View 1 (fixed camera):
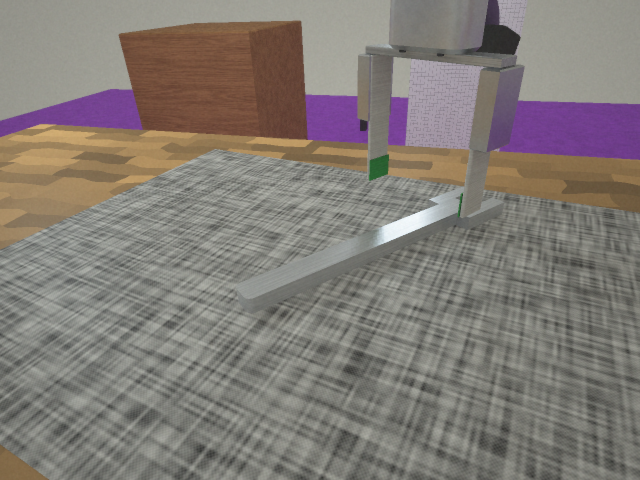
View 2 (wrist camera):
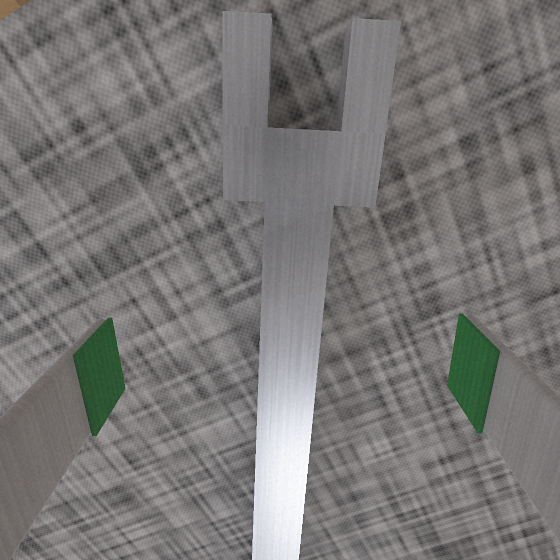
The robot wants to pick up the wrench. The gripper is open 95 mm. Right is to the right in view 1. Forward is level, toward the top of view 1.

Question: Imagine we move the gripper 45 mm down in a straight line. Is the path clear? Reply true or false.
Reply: false
